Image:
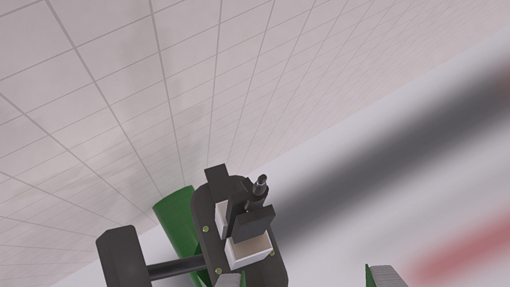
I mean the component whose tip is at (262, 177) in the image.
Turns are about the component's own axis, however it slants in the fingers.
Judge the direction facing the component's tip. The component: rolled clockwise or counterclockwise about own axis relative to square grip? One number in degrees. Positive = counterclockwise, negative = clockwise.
15
